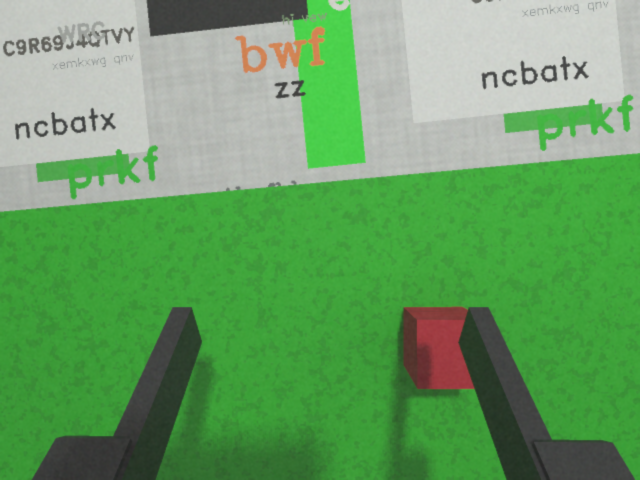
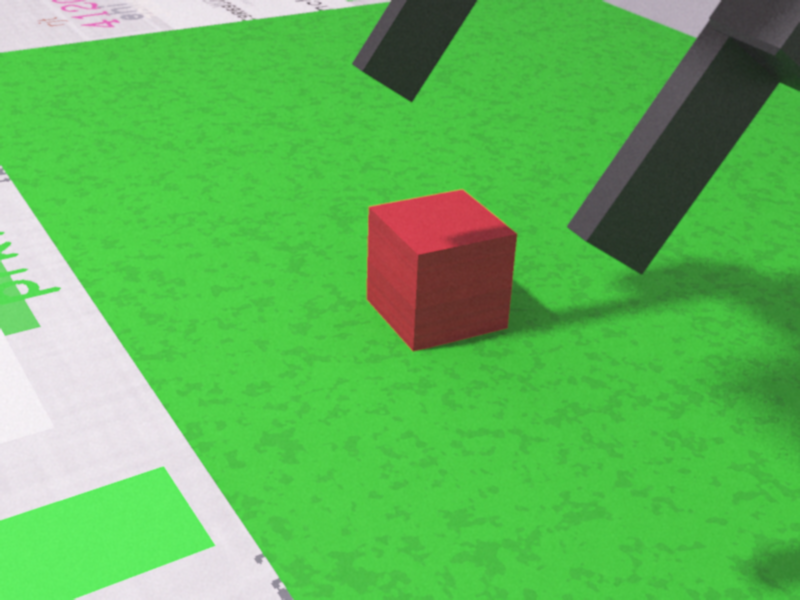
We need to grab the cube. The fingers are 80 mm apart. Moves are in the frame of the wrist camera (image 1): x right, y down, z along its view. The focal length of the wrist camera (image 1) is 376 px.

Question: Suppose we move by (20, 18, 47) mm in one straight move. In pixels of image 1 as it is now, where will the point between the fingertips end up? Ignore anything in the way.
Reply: (372, 342)

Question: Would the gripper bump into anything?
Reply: Yes
